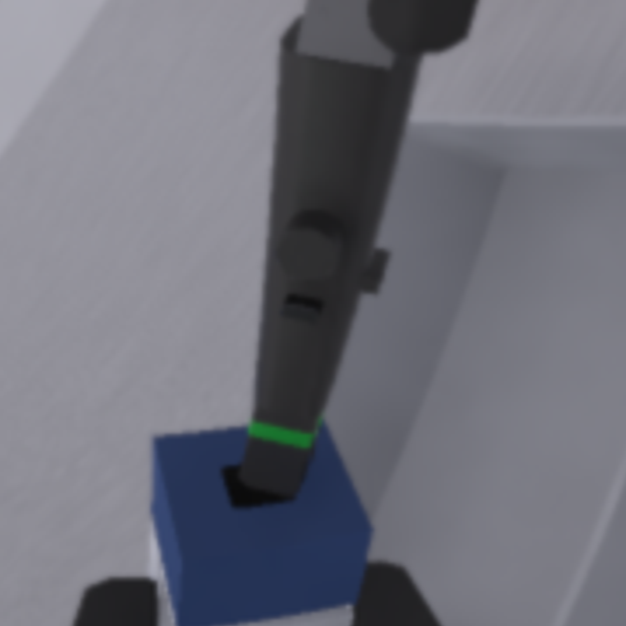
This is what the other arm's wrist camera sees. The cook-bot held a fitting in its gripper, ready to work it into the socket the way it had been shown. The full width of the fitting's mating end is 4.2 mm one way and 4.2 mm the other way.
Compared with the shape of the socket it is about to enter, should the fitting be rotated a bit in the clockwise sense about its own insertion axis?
No

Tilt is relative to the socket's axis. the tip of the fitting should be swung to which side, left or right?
right

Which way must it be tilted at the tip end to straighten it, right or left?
right

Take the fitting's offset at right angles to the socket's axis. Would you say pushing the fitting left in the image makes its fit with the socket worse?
No

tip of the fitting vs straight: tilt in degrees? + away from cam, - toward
-3°

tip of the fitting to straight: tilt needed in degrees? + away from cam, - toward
+3°
